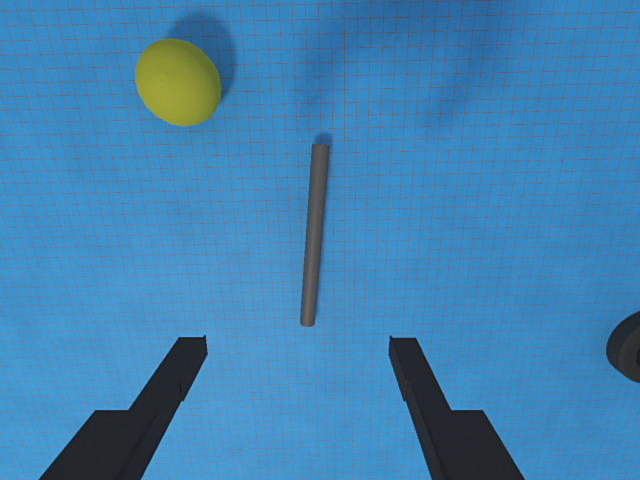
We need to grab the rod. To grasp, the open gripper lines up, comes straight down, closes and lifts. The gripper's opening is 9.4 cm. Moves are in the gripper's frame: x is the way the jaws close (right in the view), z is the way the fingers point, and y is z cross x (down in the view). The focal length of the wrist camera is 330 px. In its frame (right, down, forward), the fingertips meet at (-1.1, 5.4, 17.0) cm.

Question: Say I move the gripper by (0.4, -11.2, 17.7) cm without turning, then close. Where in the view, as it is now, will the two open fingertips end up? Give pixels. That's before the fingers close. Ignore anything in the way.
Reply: (261, 126) and (362, 127)

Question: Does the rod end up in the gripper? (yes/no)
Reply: no

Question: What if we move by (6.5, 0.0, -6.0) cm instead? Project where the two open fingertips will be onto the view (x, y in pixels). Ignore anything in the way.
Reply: (339, 449) and (611, 449)

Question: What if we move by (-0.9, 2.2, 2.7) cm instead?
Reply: (209, 348) and (362, 349)

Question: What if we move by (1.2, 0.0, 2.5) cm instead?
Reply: (240, 318) and (399, 319)
